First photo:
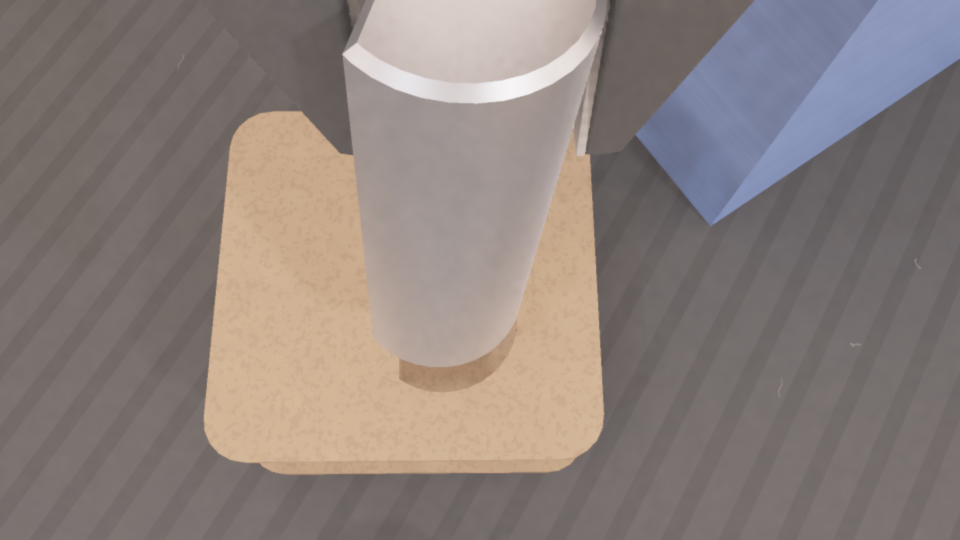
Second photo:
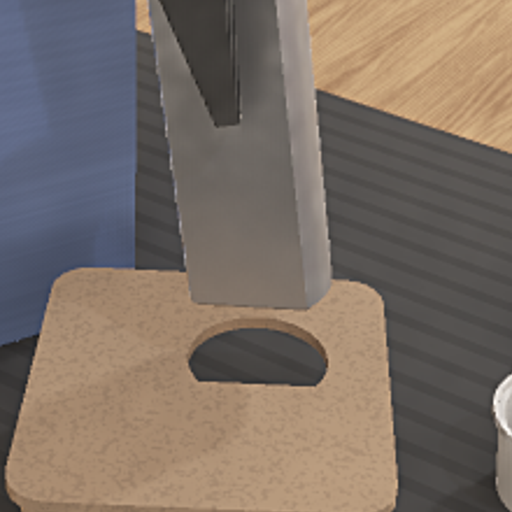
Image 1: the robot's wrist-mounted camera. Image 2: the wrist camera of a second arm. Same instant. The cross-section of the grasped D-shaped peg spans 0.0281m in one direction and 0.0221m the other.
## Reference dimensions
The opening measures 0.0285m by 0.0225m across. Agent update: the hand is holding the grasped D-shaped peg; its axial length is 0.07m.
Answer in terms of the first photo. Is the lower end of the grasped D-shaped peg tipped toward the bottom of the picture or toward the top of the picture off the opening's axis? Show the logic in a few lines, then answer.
Lower end at [438, 291]
50 mm back along its center line: [452, 108]
If it were straight, that would be at [414, 166]
The difference has a component of 60.3 px toward the top of the picture
At about 7.89 px/mm, that's 60.3 / 7.89 = 7.6 mm
Its upper end leans asin(7.6 / 50) = 9° that way, so its lower end points toward the bottom of the picture
Final answer: down
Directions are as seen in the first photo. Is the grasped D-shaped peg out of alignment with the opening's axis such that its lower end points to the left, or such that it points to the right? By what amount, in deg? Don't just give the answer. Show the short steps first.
Lower end at [438, 291]
50 mm back along its center line: [452, 108]
If it were straight, that would be at [414, 166]
The difference has a component of 35.8 px to the right
At about 8.76 px/mm, that's 35.8 / 8.76 = 4.1 mm
Its upper end leans asin(4.1 / 50) = 5° that way, so its lower end points to the left
Final answer: 5 degrees left
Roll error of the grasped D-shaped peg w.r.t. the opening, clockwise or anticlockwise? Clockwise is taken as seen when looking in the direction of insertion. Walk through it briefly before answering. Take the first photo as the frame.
Across its lower end, its midline runs from [383, 277] to [494, 306]
Matched to the opening, that would run from [380, 290] to [495, 293]
So it's rolled about 15° clockwise
Final answer: clockwise
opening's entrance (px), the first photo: [443, 317]
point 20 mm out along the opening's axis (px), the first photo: [437, 287]
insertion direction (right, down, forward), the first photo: [0.00, 0.31, 0.95]
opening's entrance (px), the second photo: [258, 358]
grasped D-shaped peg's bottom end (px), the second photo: [261, 289]
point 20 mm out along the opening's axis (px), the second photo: [263, 277]
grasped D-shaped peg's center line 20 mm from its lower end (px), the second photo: [250, 199]
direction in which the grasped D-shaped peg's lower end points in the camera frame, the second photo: [0.08, 0.88, 0.46]
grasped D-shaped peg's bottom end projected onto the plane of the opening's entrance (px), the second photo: [257, 358]
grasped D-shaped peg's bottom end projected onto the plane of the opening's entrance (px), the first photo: [443, 317]
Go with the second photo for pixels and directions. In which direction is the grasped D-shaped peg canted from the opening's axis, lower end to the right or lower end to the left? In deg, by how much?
9 degrees right
